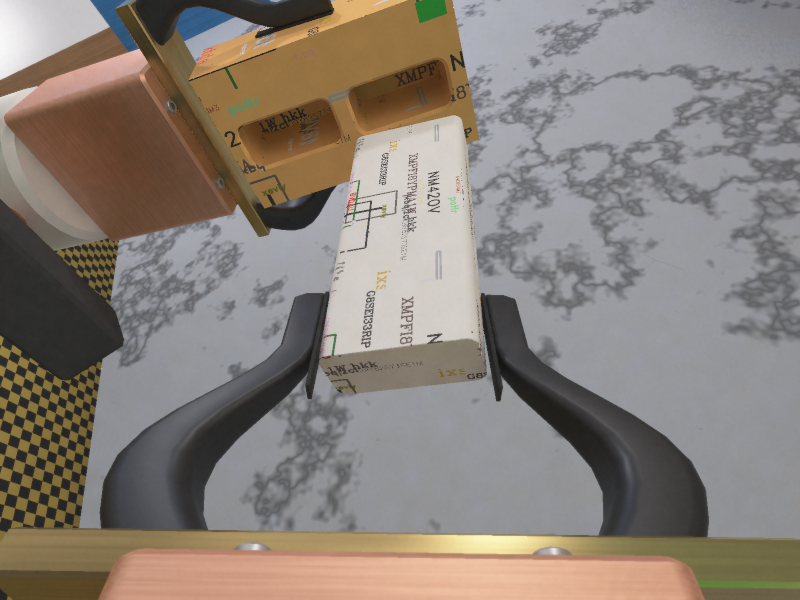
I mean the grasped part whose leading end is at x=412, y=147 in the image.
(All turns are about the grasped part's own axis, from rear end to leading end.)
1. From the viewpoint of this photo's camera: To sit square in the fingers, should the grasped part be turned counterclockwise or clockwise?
Clockwise

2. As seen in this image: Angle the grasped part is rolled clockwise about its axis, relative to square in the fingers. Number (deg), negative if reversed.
-15
